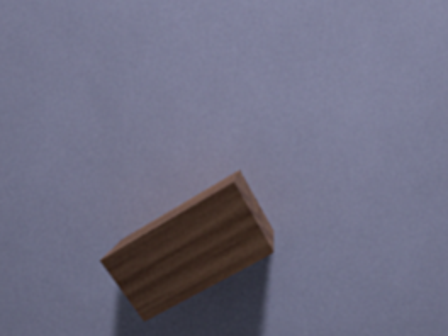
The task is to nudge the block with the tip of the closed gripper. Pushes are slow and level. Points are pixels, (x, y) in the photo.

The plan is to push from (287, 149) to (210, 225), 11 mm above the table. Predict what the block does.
It slides along with almost no turn.
